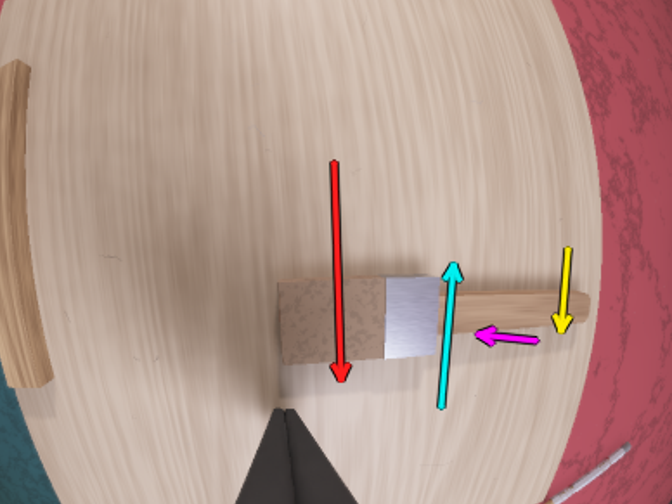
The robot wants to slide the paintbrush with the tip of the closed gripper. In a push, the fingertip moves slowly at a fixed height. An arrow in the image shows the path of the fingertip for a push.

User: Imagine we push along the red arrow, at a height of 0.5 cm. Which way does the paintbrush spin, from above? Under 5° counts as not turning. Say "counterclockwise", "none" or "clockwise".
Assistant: counterclockwise
